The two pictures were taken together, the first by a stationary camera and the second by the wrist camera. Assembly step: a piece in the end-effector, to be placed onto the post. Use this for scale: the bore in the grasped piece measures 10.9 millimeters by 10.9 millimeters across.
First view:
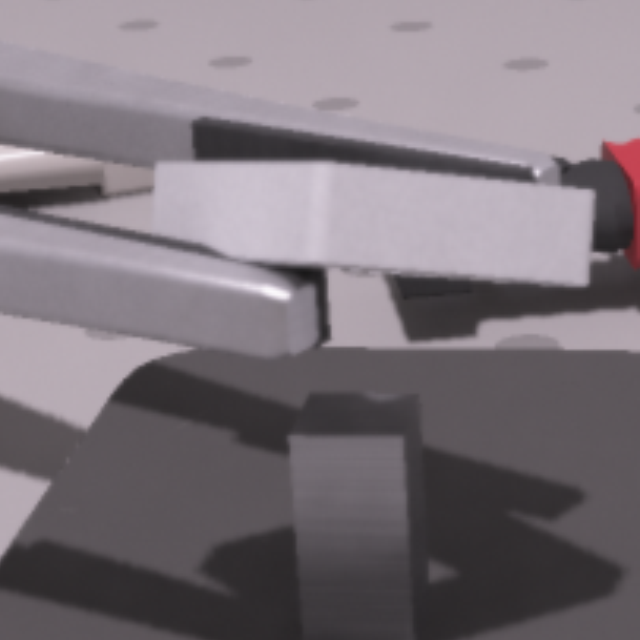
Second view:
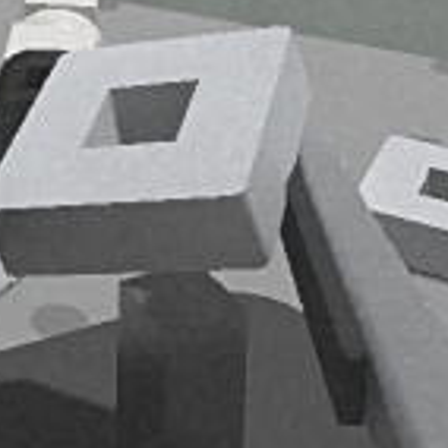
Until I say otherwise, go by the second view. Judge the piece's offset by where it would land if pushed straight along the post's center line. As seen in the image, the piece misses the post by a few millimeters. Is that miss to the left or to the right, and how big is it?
To the left, 2.2 mm
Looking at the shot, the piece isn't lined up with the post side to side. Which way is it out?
Left
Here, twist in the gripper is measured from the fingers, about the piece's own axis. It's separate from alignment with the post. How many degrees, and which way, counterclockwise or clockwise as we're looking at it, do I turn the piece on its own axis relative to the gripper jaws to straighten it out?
19 degrees counterclockwise
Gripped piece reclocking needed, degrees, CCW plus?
+19°
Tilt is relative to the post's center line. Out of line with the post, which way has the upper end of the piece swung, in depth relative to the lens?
Toward the lens
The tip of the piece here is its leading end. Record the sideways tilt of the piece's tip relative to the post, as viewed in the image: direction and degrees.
Right, 19°
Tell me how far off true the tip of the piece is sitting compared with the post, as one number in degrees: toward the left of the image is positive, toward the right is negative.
-19°
